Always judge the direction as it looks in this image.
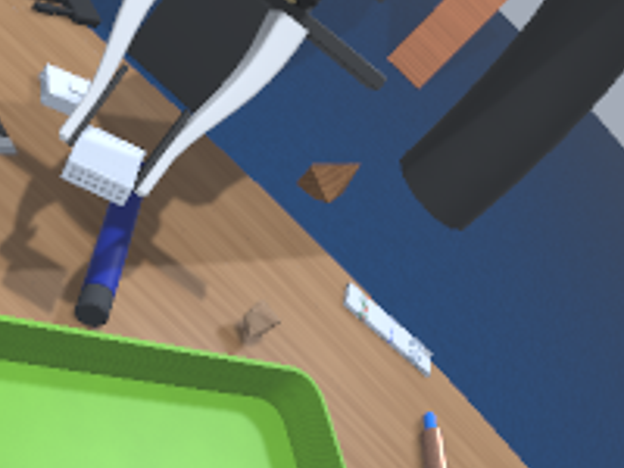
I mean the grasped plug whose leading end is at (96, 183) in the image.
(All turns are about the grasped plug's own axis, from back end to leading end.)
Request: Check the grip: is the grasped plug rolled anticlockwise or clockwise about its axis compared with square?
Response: Anticlockwise
